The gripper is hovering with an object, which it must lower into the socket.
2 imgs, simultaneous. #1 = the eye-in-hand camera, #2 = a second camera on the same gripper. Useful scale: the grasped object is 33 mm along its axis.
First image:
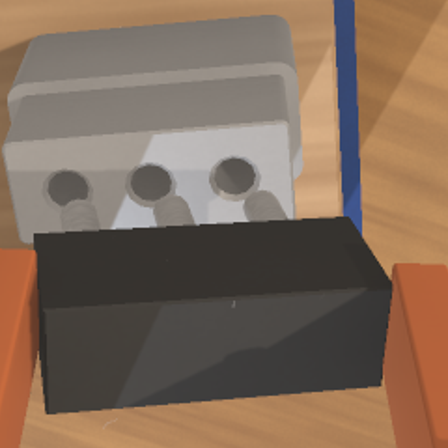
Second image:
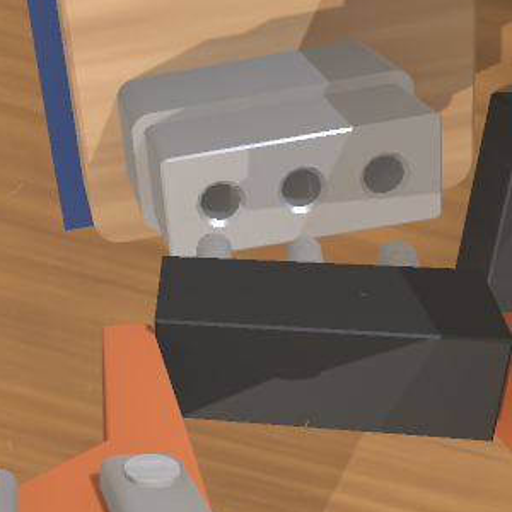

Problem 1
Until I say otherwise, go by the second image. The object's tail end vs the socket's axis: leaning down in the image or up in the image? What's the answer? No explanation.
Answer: down
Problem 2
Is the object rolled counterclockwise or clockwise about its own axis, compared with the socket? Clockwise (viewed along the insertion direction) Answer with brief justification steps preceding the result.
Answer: Across its leading end, its midline runs from [198, 247] to [413, 256]
Matched to the socket, that would run from [198, 259] to [414, 243]
So it's rolled about 8° clockwise
Answer: clockwise
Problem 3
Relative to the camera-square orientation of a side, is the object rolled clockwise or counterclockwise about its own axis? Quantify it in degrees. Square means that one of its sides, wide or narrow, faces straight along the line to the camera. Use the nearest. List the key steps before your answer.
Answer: Across its leading end, its midline runs from [198, 247] to [413, 256]
Square to the camera, that would run from [199, 266] to [413, 236]
So it's rolled about 12° clockwise
Answer: 12° clockwise
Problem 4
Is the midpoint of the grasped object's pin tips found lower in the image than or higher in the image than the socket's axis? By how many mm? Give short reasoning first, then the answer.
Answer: Leading end at [303, 251], socket at [302, 190]
Gap along the axis ≈ 13.9 mm
Pushed straight in, it lands at [278, 214]
Its miss has a component of 24.6 px down in the image
Scale that way ≈ 6.34 px/mm
Offset = 24.6 / 6.34 = 3.9 mm
Answer: 3.9 mm lower
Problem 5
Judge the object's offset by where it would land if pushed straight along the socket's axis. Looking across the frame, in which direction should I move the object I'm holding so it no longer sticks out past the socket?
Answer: To the right.
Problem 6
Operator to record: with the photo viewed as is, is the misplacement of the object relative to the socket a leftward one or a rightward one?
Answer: Leftward
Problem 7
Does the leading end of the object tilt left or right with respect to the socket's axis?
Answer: right
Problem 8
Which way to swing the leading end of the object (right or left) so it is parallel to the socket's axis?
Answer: left
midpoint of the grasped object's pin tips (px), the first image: [171, 210]
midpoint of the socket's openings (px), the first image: [150, 185]
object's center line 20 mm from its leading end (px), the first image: [198, 289]
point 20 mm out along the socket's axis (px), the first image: [142, 258]
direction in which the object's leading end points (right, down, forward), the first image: [-0.19, -0.45, 0.88]
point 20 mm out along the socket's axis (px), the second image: [344, 243]
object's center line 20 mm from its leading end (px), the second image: [314, 323]
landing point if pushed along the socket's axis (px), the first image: [175, 163]
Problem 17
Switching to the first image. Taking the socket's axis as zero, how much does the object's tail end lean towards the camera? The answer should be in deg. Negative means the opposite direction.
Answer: 3
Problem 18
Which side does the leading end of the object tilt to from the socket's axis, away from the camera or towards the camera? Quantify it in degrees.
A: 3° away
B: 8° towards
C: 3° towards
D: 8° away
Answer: A
